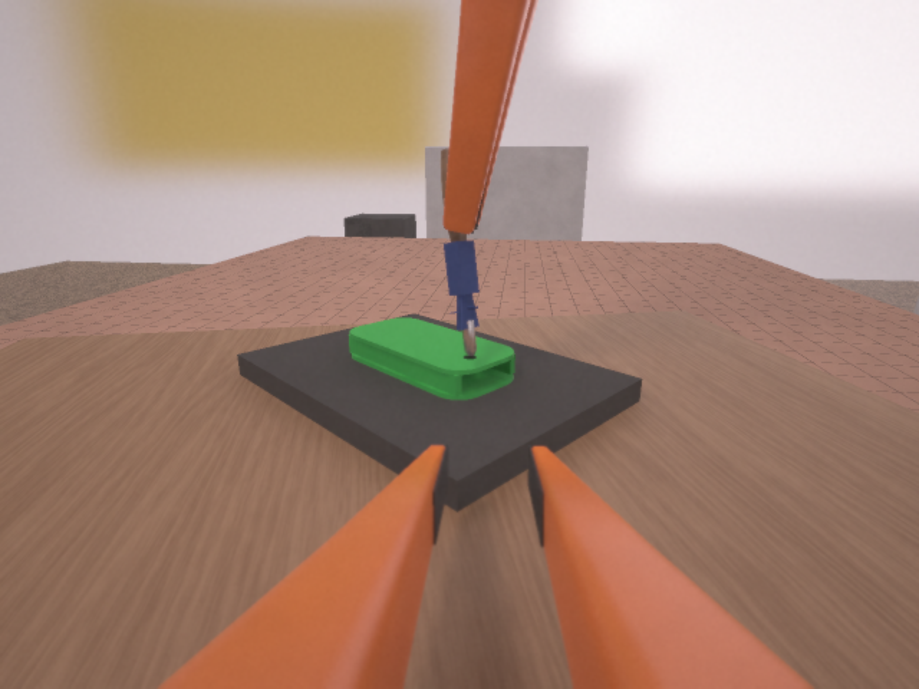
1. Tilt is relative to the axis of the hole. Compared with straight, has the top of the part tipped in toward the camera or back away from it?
It has tipped 10 degrees back away from the camera.
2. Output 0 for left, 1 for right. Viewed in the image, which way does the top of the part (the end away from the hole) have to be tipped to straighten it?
1
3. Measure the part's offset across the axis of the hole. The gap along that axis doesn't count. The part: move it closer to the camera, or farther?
Farther
